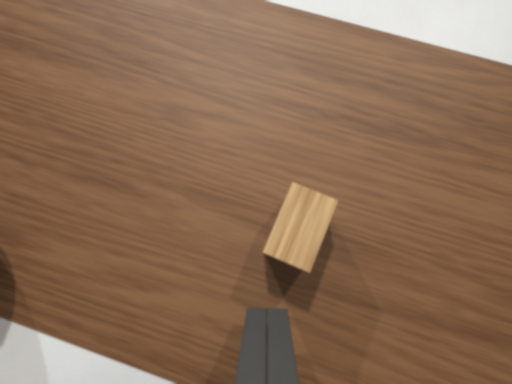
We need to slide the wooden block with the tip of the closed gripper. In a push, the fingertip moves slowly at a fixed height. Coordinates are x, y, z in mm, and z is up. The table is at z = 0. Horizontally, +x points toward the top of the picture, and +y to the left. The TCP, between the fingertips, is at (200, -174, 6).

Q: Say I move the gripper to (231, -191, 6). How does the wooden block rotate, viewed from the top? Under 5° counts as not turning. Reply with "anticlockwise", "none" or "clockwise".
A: anticlockwise
